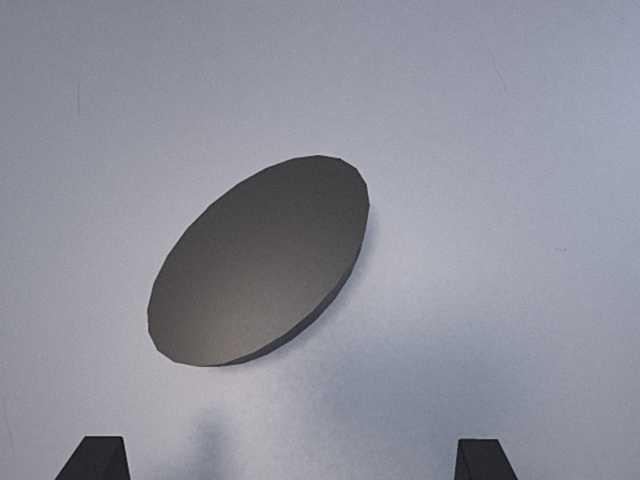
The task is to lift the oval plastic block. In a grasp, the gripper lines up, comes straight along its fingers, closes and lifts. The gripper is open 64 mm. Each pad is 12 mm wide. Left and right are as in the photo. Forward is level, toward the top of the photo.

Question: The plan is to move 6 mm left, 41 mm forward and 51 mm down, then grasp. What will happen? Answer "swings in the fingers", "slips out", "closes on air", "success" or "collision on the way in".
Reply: collision on the way in
